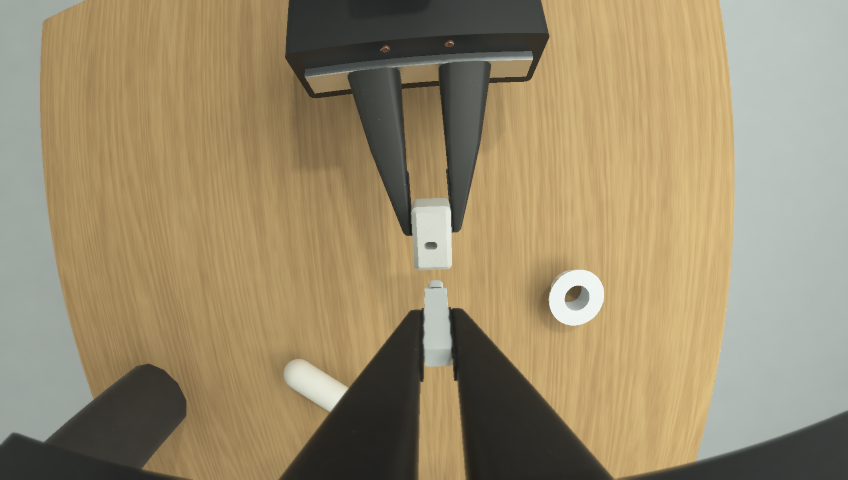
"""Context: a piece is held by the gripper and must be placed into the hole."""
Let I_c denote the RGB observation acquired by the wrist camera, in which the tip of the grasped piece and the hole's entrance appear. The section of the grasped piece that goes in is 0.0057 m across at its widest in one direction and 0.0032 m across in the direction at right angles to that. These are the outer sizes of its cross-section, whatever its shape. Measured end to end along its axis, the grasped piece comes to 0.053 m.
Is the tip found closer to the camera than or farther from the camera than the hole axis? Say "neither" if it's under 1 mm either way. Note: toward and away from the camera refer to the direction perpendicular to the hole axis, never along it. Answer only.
Closer
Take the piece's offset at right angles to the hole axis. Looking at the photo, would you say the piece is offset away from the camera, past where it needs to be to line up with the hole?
No
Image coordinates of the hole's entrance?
[430, 245]
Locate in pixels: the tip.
[435, 281]
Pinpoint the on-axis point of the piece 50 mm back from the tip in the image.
[437, 352]
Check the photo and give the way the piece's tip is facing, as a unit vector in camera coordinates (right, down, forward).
[0.01, -0.32, 0.95]
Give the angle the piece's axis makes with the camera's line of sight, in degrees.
24°
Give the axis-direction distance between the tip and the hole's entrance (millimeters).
48.4 mm
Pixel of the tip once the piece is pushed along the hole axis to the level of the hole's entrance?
[433, 241]
